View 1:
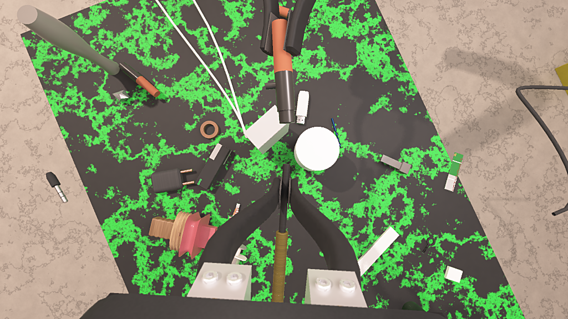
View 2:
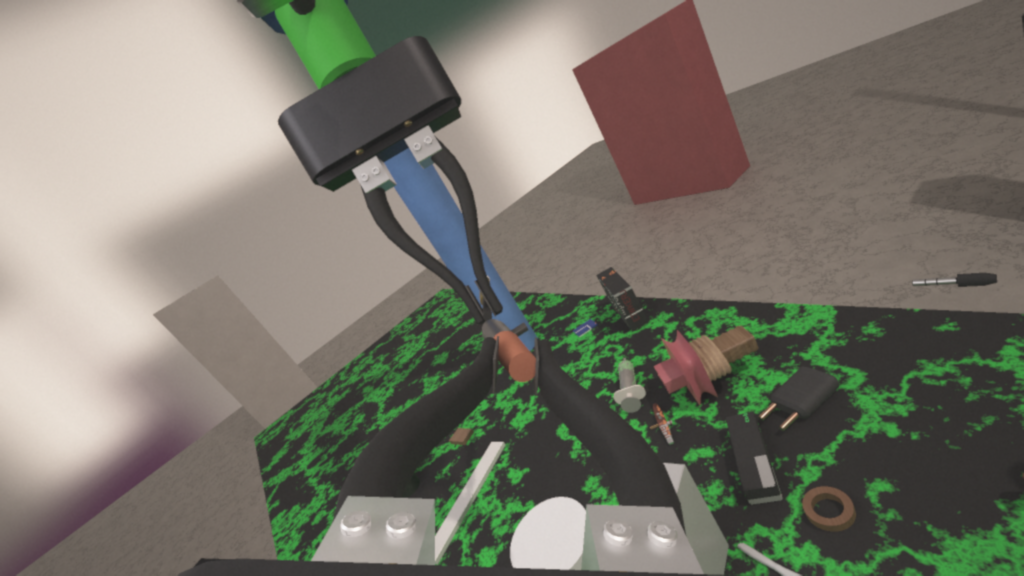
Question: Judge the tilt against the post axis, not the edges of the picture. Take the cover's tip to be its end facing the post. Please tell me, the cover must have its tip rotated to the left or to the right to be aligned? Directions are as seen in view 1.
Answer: To the left.

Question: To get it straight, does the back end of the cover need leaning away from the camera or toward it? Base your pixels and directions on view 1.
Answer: Toward the camera

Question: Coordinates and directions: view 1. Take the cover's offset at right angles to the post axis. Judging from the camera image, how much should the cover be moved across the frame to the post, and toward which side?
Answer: 1.6 mm toward the right

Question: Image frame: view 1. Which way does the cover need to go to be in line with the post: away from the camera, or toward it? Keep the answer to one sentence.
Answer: It needs to go toward the camera.

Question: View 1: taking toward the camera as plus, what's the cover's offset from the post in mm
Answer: -1.1 mm
